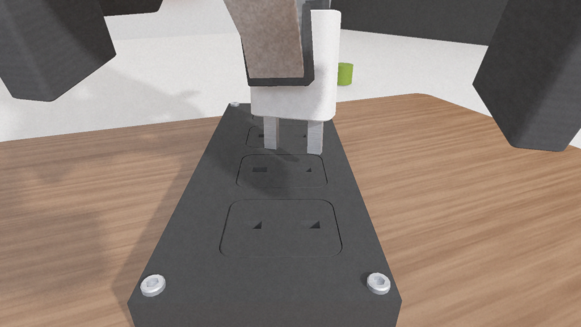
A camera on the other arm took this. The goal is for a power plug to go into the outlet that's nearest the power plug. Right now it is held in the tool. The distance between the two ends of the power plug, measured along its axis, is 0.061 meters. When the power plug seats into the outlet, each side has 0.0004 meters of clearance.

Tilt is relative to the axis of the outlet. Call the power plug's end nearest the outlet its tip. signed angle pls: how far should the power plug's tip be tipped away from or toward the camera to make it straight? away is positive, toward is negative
+5.8°
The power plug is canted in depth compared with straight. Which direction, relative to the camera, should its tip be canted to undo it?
Away from the camera
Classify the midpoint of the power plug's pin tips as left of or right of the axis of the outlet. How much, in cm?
Right, 0.53 cm
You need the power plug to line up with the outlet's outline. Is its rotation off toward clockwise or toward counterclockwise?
It's off toward clockwise.
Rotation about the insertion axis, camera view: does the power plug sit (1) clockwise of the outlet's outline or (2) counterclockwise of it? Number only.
1
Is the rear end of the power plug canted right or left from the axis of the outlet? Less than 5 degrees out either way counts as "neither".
neither
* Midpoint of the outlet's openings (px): (281, 169)
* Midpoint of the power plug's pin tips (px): (292, 150)
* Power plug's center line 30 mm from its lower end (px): (293, 88)
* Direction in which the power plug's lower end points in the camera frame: [0.00, 0.93, 0.38]
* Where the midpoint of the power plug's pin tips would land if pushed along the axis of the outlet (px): (292, 168)
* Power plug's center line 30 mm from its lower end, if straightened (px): (293, 89)
